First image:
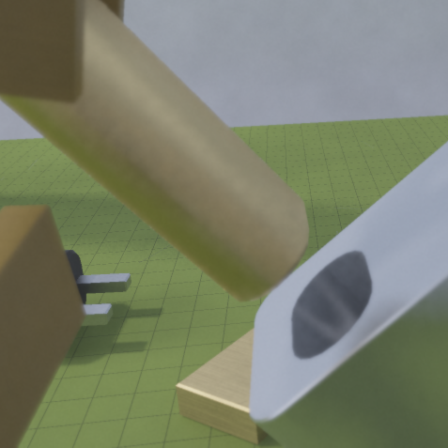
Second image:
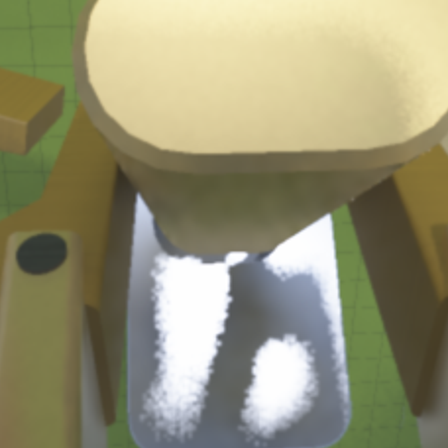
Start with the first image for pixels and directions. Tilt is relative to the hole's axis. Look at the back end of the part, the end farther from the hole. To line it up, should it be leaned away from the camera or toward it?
Away
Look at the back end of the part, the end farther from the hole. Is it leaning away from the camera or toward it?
Toward it
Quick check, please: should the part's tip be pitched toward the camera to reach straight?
Yes
